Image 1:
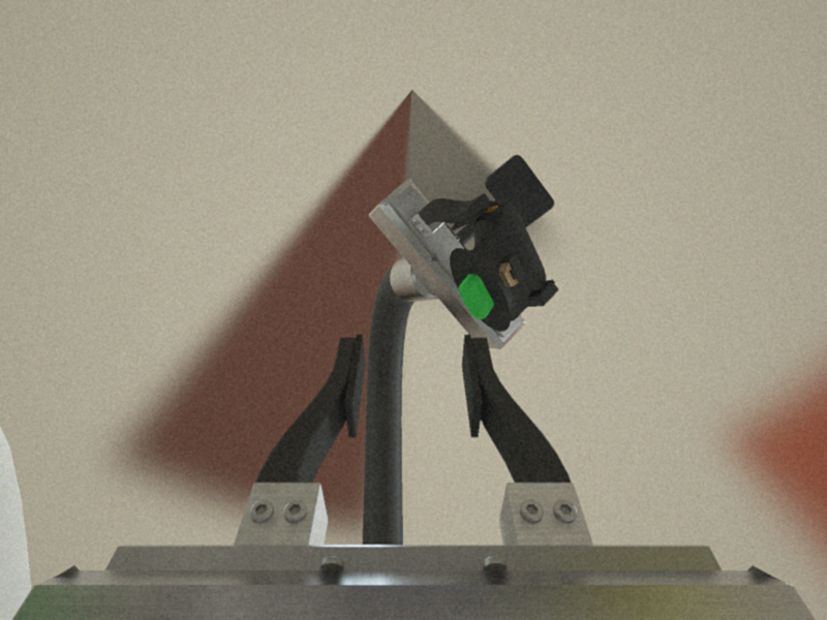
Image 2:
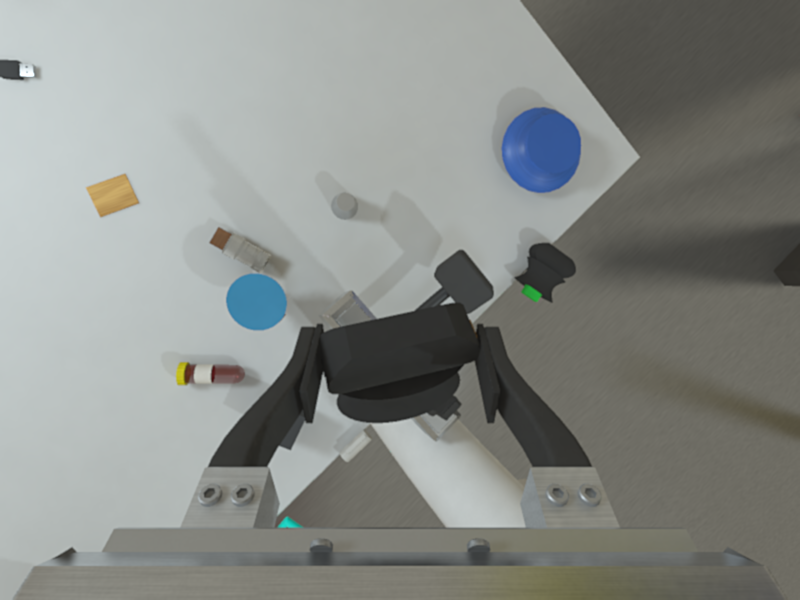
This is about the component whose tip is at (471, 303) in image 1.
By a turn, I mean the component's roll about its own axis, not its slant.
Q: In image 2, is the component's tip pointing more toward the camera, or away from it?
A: away
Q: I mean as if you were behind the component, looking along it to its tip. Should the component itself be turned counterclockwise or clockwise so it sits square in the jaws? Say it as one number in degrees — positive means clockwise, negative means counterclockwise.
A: 14
